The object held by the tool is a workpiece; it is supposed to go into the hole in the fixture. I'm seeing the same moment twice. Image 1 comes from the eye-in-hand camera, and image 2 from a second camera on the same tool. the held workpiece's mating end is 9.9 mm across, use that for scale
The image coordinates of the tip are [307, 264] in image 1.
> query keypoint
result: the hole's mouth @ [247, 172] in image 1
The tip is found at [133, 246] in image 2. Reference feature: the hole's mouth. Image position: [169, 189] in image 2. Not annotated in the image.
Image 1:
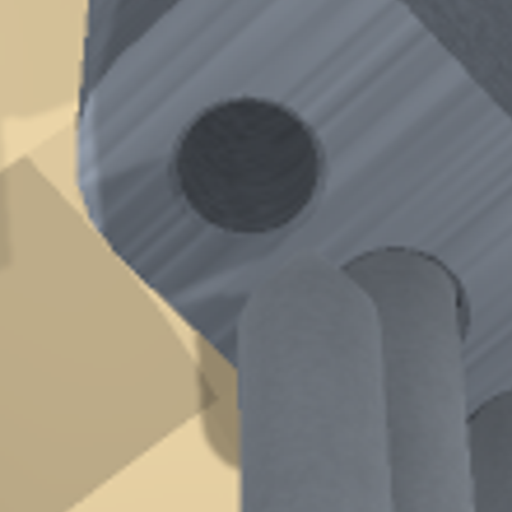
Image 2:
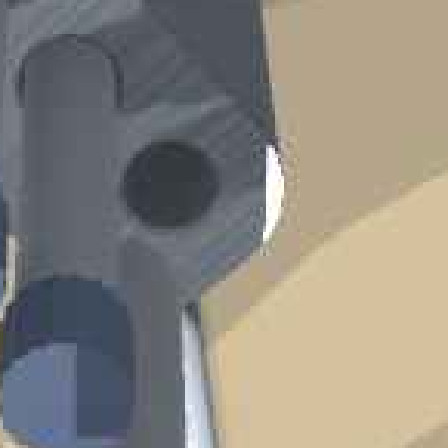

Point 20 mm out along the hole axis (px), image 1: [246, 313]
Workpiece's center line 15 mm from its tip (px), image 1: [311, 382]
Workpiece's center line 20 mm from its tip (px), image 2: [134, 347]
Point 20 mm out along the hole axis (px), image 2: [174, 286]
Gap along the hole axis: 13 mm
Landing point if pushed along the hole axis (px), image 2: [131, 186]
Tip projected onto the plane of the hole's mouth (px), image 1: [305, 177]
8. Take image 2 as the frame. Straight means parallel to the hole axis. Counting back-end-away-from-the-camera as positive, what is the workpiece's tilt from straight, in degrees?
-2 degrees
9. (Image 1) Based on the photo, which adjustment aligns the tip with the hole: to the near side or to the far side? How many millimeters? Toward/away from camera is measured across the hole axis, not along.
0 mm
